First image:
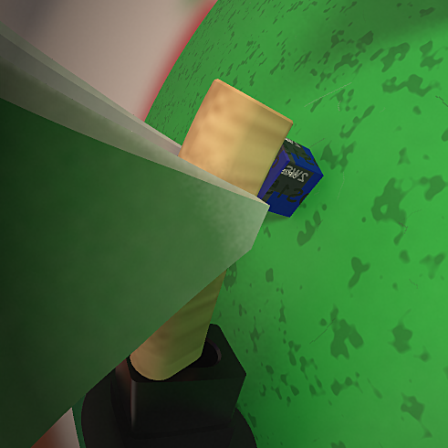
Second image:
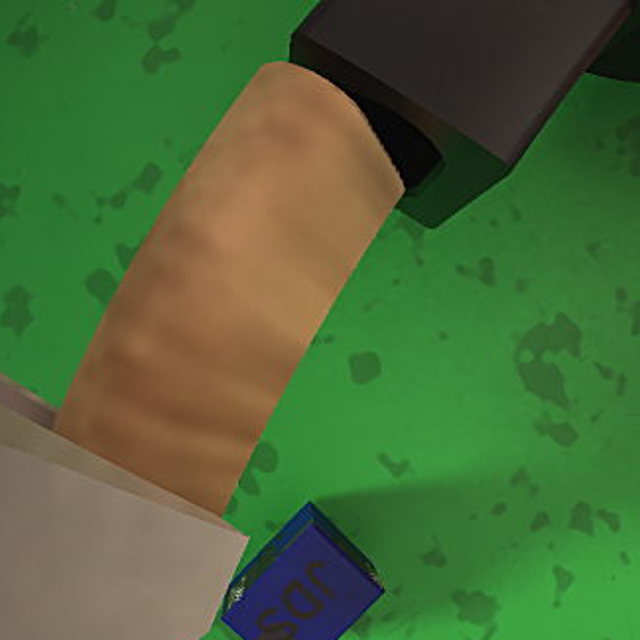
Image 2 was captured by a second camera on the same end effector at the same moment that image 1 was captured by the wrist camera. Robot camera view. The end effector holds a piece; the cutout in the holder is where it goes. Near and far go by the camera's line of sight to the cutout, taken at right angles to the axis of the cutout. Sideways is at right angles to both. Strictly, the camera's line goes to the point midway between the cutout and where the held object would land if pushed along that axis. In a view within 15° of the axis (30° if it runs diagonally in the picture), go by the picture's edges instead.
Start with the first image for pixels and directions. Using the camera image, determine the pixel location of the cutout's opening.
(180, 349)
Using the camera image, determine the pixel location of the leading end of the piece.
(167, 354)
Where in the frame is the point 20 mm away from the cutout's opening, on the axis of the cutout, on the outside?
(193, 298)
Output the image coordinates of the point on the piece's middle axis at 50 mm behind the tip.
(213, 194)
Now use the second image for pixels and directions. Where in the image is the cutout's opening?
(376, 149)
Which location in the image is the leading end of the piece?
(339, 130)
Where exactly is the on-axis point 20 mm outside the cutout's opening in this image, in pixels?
(280, 297)
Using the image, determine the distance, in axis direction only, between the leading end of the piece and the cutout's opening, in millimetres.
2.2 mm
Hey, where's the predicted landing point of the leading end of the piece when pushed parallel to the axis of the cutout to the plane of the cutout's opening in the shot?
(350, 114)
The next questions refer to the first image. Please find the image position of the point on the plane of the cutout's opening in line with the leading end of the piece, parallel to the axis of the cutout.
(166, 359)
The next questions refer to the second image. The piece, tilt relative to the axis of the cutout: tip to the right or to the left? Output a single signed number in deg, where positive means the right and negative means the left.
0
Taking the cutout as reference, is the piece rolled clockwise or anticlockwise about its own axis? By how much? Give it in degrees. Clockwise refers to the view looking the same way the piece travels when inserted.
Anticlockwise, 30 degrees
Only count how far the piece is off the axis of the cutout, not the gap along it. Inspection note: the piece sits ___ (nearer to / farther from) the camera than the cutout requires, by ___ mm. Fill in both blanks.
Nearer to, 5.9 mm
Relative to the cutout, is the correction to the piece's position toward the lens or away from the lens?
Away from the lens
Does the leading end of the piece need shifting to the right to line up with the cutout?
Yes
